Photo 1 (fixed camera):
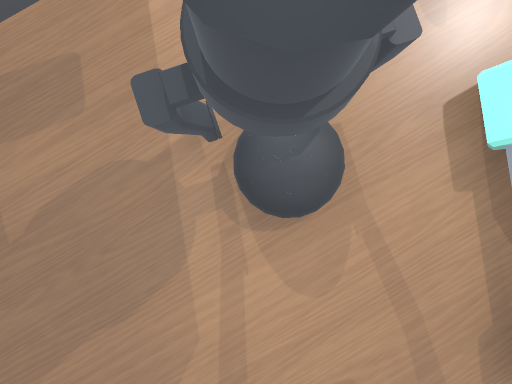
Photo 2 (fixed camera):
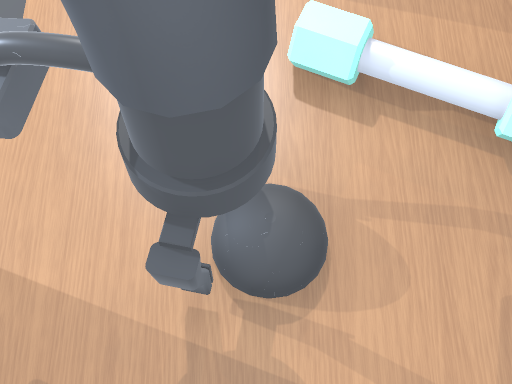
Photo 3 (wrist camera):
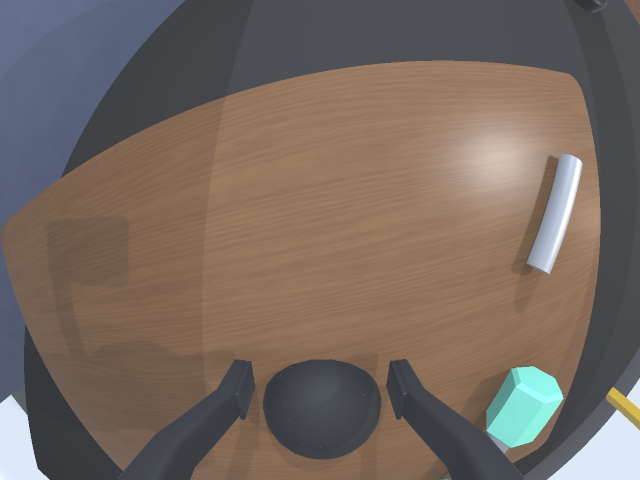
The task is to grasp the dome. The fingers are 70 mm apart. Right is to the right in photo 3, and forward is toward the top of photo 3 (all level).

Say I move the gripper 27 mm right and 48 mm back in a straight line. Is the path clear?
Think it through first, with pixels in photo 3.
Path of the gripper's tip: (320, 376) to (364, 431)
Height above the table: 14 mm to 14 mm
After 13 mm, a finger hits the dome at (269, 402).
Answer: No
